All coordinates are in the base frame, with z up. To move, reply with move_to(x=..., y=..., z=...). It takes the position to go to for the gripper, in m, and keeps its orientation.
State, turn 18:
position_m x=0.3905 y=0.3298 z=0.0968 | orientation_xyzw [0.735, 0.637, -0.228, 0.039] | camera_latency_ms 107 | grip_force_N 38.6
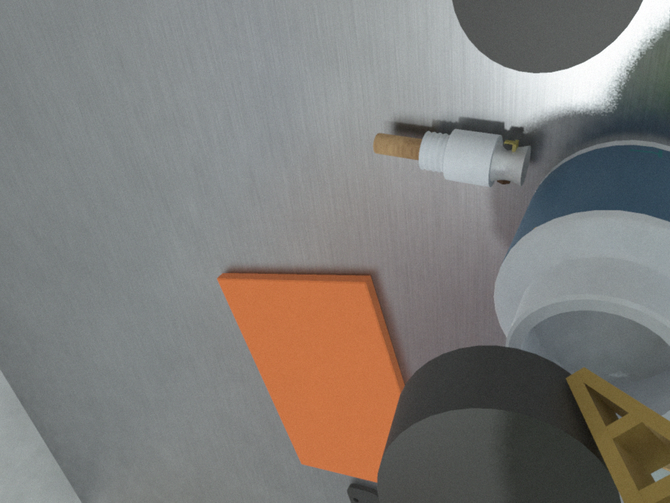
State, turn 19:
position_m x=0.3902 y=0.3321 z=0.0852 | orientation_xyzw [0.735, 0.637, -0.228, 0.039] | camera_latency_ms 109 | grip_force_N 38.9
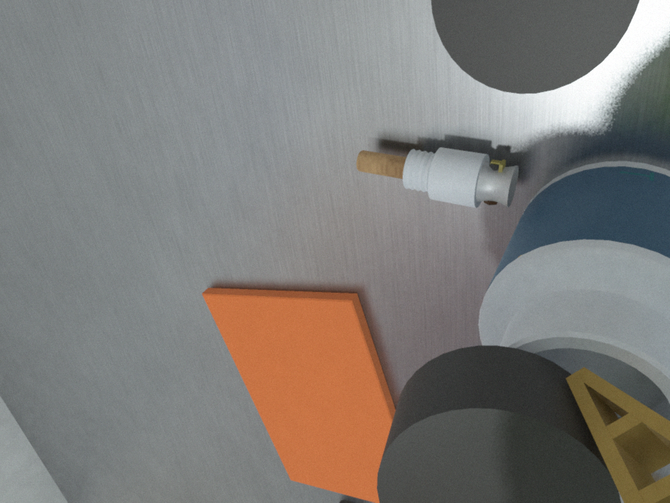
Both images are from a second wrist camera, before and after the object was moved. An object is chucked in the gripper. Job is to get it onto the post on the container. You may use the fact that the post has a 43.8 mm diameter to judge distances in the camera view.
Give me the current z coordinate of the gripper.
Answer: 0.0852 m

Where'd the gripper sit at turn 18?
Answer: x=0.3905 y=0.3298 z=0.0968

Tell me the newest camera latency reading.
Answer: 109 ms

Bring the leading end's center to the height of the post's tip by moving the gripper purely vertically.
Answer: move_to(x=0.3902, y=0.3321, z=0.0776)
